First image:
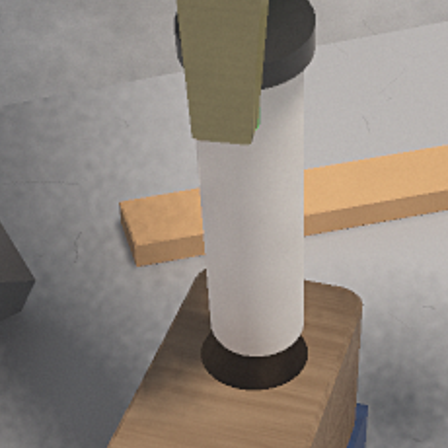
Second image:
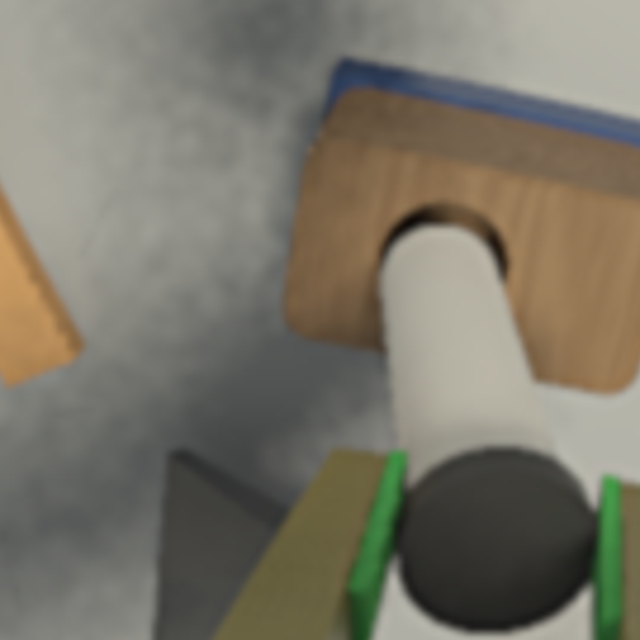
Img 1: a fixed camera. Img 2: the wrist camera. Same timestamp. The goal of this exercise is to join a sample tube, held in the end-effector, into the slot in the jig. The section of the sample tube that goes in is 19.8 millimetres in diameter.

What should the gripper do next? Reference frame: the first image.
Tilt the sample tube's rear end 7° farther from the camera, pivoting on its tip. Then guide it straight in.
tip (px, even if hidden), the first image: (257, 323)
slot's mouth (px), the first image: (254, 352)
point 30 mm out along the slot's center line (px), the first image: (253, 243)
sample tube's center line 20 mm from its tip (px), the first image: (254, 258)
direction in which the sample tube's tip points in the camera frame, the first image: [0.03, 0.62, 0.78]
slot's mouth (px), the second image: (443, 263)
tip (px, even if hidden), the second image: (438, 277)
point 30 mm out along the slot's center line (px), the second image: (435, 338)
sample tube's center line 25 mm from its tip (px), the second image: (452, 344)
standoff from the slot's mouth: 8 mm
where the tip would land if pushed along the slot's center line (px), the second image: (440, 260)
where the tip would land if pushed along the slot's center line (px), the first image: (257, 350)
